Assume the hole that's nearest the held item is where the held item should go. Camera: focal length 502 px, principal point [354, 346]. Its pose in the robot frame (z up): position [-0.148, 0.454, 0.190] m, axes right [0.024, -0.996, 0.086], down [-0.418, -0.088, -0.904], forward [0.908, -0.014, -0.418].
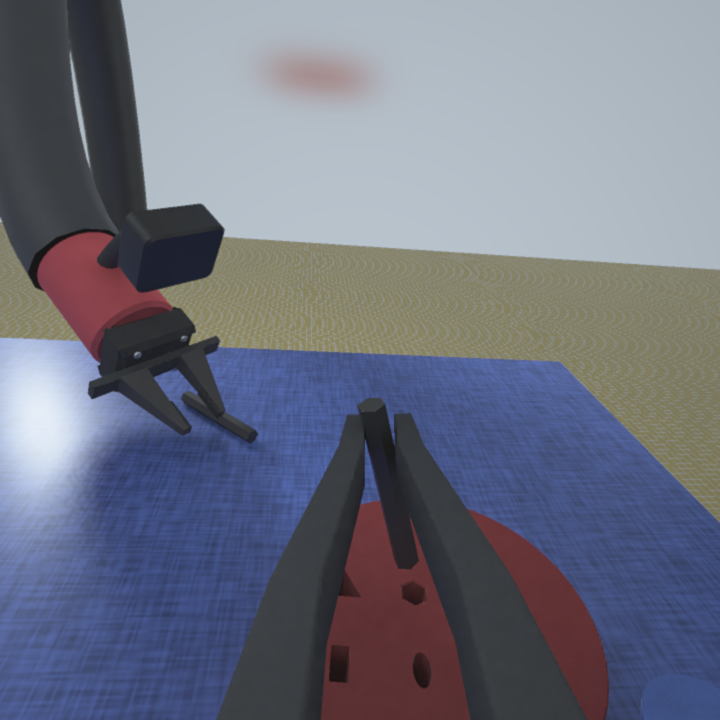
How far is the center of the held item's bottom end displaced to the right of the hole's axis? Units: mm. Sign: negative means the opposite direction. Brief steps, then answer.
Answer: Tip at [406, 560], hole at [414, 592]
Gap along the axis ≈ 22.1 mm
Pushed straight in, it lands at [399, 598]
Its miss has a component of 13.2 px to the left
Scale that way ≈ 2.36 px/mm
Offset = 13.2 / 2.36 = 5.6 mm
=> -5.6
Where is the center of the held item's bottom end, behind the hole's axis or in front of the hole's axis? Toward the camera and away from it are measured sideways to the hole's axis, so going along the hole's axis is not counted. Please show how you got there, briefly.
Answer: Tip at [406, 560], hole at [414, 592]
Gap along the axis ≈ 22.1 mm
Pushed straight in, it lands at [399, 598]
Its miss has a component of 9.0 px toward the viewer
Scale that way ≈ 1.95 px/mm
Offset = 9.0 / 1.95 = 4.6 mm
=> in front
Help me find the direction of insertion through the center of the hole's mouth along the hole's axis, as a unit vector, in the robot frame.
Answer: [0.00, 0.00, -1.00]
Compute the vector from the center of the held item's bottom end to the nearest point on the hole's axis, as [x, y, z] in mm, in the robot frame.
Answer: [3.3, -6.5, 0.0]
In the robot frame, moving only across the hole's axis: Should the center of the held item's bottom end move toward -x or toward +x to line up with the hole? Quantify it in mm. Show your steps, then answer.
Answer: Move to the right ≈ 5.6 mm, along [-0.22, -0.97, 0.00]
Move away from the viewer ≈ 4.6 mm, along [0.97, -0.22, 0.00]
x: 5.6 × -0.22 + 4.6 × 0.97 = 3.2 mm
=> 3.2 mm +x
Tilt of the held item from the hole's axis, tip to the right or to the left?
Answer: right
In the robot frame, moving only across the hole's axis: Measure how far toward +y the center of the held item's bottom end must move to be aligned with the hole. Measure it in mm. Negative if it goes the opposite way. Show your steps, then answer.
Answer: Move to the right ≈ 5.6 mm, along [-0.22, -0.97, 0.00]
Move away from the viewer ≈ 4.6 mm, along [0.97, -0.22, 0.00]
y: 5.6 × -0.97 + 4.6 × -0.22 = -6.4 mm
=> -6.4
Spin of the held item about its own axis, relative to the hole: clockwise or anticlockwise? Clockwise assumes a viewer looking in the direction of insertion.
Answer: anticlockwise
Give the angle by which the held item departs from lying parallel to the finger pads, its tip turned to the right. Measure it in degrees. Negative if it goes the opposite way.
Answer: +10
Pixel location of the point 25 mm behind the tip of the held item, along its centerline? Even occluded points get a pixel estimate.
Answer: [395, 513]
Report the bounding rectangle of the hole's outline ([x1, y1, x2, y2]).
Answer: [402, 581, 426, 604]
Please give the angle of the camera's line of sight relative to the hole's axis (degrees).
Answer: 41
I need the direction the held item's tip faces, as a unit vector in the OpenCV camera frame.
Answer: [0.21, 0.90, 0.38]
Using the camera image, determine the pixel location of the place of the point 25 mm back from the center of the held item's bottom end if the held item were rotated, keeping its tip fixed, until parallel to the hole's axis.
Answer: [414, 514]
